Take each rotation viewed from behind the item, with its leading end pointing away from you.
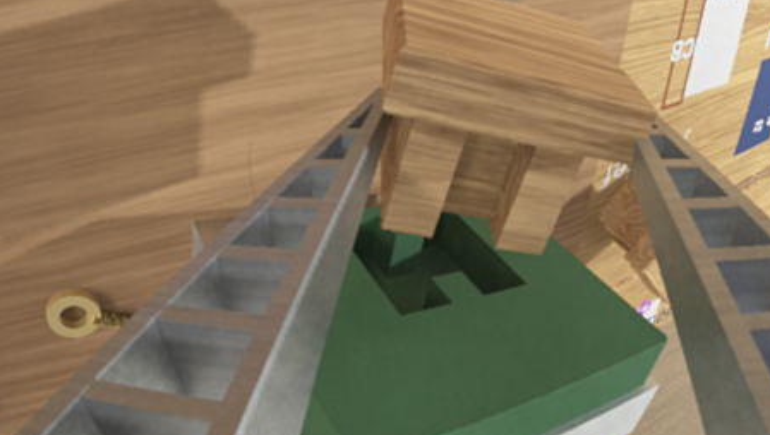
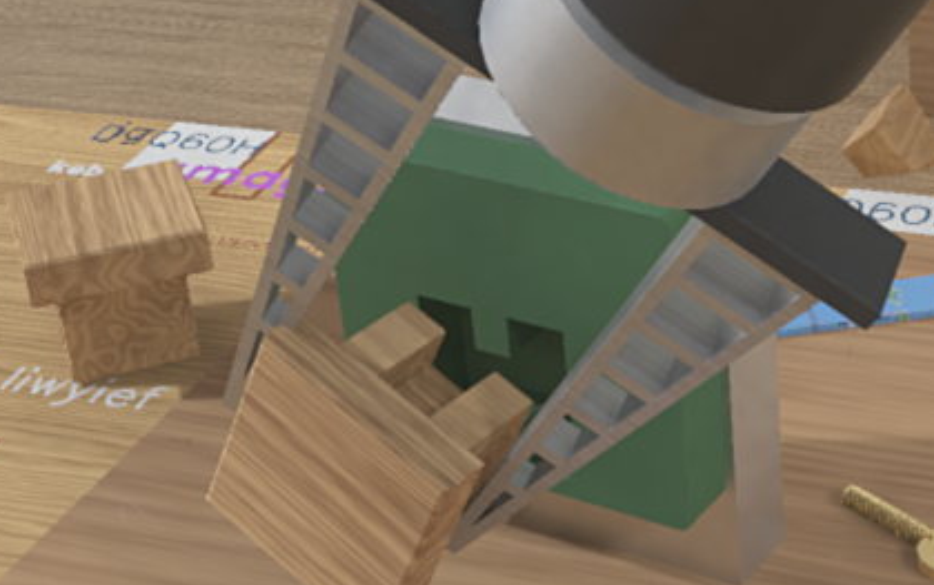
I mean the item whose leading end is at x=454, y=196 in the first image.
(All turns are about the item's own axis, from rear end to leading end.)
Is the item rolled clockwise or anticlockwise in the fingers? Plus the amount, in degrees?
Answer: Anticlockwise, 10.3 degrees
